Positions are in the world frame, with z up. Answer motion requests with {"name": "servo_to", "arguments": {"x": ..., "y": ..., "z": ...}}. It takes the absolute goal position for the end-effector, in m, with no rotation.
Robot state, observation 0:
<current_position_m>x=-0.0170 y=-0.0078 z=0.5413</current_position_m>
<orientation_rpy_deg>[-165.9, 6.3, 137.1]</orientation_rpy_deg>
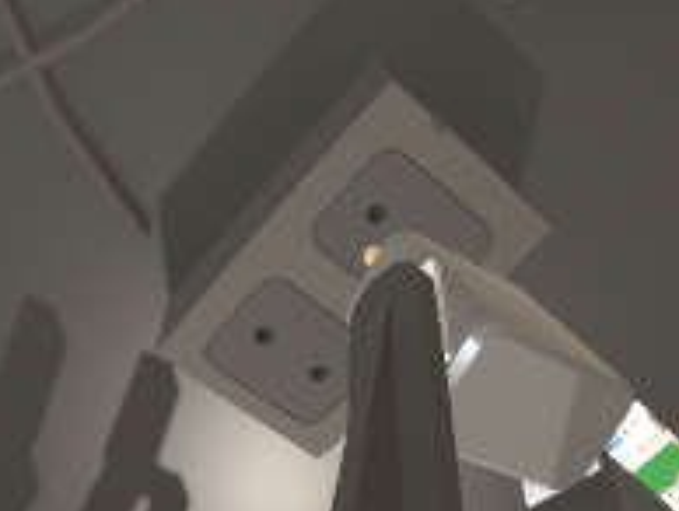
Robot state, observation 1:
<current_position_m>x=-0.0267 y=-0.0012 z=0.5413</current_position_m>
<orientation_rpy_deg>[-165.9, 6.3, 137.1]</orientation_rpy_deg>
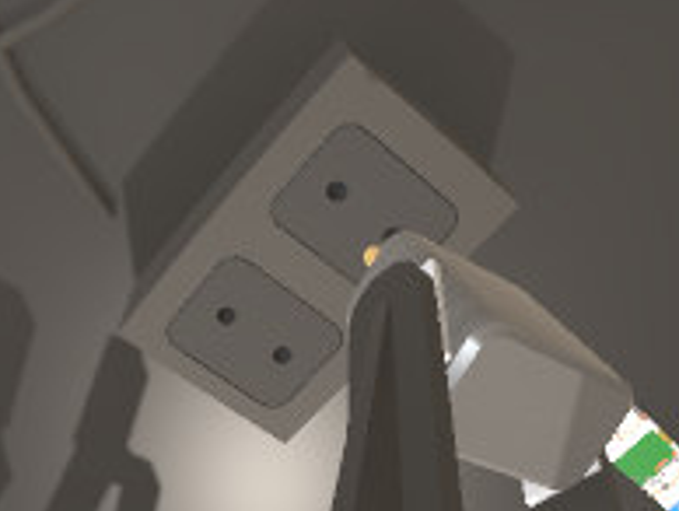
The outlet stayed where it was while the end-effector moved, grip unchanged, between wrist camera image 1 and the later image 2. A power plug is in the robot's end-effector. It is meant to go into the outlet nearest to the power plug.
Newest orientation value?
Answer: [-165.9, 6.3, 137.1]

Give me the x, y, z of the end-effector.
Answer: x=-0.0267 y=-0.0012 z=0.5413
